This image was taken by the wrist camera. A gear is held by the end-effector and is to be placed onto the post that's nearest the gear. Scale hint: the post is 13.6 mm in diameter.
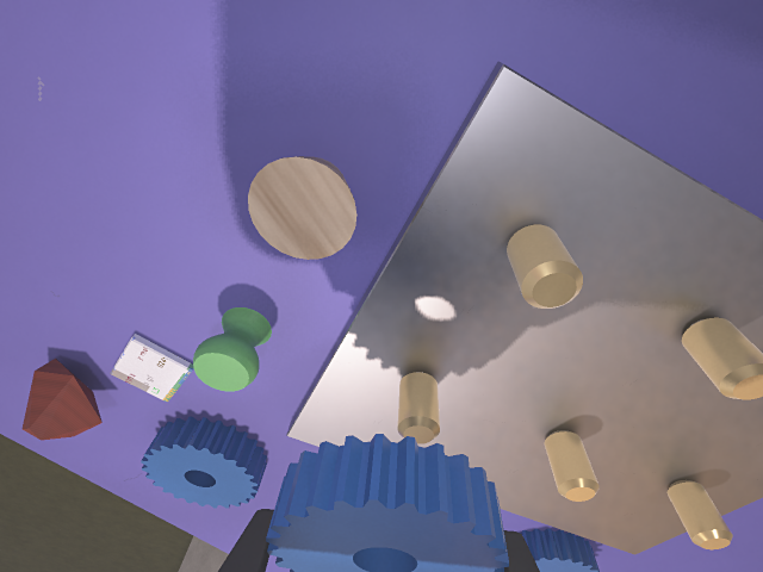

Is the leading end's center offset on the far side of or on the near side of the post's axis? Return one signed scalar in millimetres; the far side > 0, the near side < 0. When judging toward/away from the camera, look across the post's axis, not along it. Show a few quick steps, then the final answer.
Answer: Leading end at [388, 498], post at [418, 435]
Gap along the axis ≈ 24.6 mm
Pushed straight on, it lands at [393, 416]
Its miss has a component of 16.9 px to the near side
Scale that way ≈ 2.0 px/mm
Offset = 16.9 / 2.0 = 8.4 mm
=> -8.4

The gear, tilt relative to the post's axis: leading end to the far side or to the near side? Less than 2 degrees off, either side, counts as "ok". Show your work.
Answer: If it were straight, the gear would be seen about 63° from end-on
It's seen about 63° from end-on
Its tail end leans 63 - 63 = 0°
=> ok
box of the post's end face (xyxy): [403, 425, 433, 444]
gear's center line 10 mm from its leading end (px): [386, 542]
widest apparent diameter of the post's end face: 30 px
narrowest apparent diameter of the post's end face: 18 px
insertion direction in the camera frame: [0.08, -0.57, 0.82]
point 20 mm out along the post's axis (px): [418, 499]
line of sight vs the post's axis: 55 degrees
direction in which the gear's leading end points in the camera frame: [0.08, -0.57, 0.82]
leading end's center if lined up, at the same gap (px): [418, 517]
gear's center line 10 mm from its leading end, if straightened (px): [386, 542]
